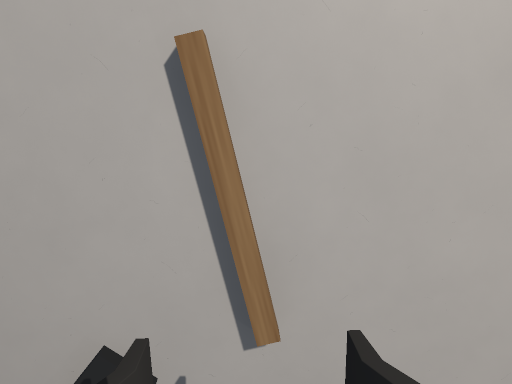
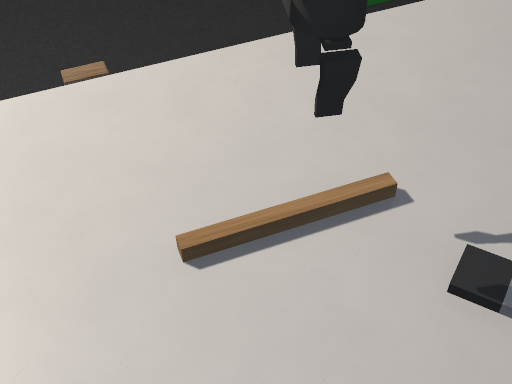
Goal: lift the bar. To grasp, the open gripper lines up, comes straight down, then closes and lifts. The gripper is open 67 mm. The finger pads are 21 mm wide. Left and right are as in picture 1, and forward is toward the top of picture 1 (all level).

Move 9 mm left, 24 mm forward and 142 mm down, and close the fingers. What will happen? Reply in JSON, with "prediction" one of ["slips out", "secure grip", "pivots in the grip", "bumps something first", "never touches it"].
{"prediction": "secure grip"}

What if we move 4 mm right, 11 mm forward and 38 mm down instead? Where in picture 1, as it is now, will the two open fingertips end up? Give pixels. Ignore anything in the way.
(180, 283) and (332, 278)

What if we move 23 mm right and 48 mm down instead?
(224, 294) and (364, 289)

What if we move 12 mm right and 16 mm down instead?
(193, 335) and (365, 329)
